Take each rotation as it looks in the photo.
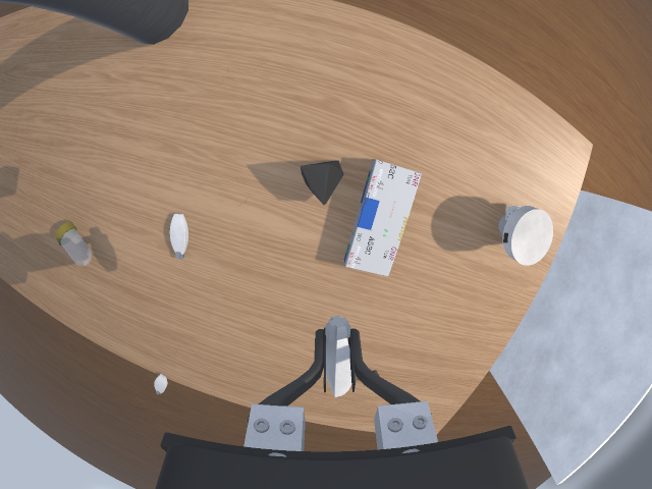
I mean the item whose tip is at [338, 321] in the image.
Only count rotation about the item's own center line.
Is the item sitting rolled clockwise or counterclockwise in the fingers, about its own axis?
counterclockwise

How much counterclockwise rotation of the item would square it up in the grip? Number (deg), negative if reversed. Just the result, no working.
-18
